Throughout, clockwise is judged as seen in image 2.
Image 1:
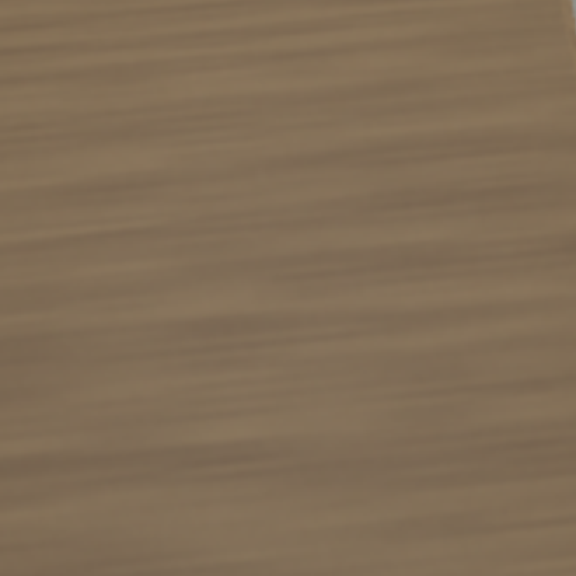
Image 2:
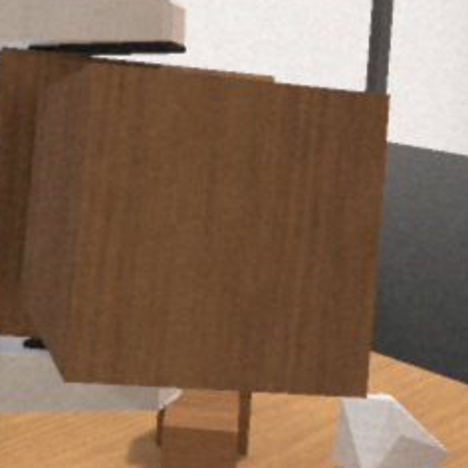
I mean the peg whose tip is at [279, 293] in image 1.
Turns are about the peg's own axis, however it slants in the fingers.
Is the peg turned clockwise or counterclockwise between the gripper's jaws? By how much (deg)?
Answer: 4 deg clockwise
